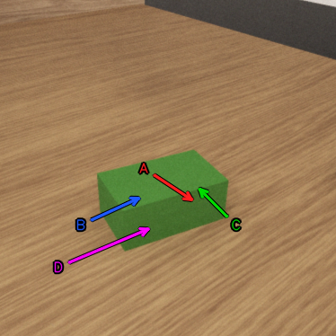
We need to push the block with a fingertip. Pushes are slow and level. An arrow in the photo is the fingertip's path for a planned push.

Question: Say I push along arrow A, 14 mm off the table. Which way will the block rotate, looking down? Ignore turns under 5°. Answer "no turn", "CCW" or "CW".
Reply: CW
